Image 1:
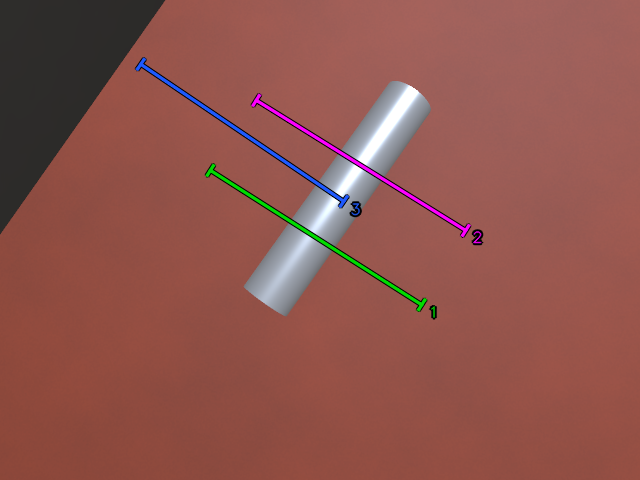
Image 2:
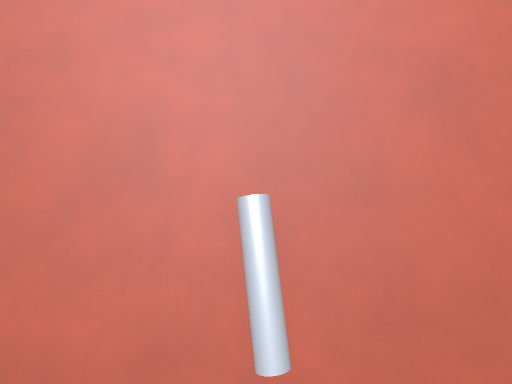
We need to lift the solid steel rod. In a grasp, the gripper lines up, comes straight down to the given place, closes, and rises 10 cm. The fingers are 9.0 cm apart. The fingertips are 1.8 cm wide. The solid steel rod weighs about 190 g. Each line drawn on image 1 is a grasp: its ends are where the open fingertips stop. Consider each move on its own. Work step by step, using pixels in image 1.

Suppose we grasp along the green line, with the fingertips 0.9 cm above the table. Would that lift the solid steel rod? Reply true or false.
Open fingertips: [210, 170] and [421, 304]
Way in: clear.
The fingers overlap it by 1.0 cm from their tips.
Width at the pads: 1.8 cm
Once gripped, the pads press on it head-on.
Weight: about 190 g
Center of mass: [338, 197], 1.6 cm horizontally from the middle of where it's gripped
The pads can hold that.
Answer: true

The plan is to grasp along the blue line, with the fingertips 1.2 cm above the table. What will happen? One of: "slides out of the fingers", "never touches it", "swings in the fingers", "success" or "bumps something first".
Open fingertips: [140, 64] and [343, 201]
Way in: a finger hits the solid steel rod at [359, 177].
Answer: bumps something first
